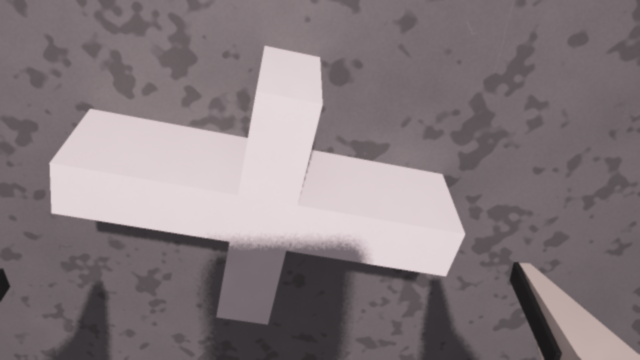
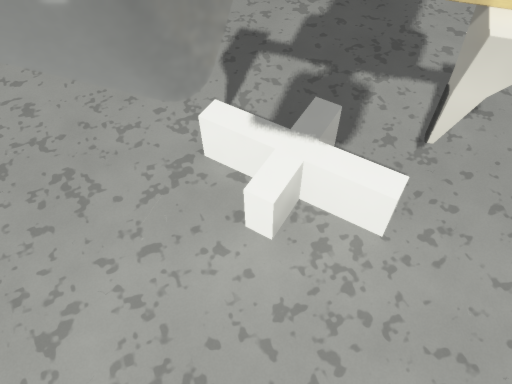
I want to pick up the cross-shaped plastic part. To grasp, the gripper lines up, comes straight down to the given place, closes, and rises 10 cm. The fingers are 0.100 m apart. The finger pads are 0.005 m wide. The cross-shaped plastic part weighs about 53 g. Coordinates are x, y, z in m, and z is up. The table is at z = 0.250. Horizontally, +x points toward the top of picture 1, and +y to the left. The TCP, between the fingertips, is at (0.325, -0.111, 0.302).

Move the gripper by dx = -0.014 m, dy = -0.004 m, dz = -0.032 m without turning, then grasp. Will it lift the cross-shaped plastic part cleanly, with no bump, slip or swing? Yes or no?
Yes

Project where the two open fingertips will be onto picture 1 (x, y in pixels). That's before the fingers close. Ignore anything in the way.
(95, 231) and (480, 227)

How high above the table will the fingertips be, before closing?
0.020 m

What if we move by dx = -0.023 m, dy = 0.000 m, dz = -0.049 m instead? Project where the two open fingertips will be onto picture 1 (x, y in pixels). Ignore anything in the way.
(104, 223) and (445, 219)

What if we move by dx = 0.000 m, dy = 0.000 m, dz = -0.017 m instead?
(41, 225) and (488, 220)
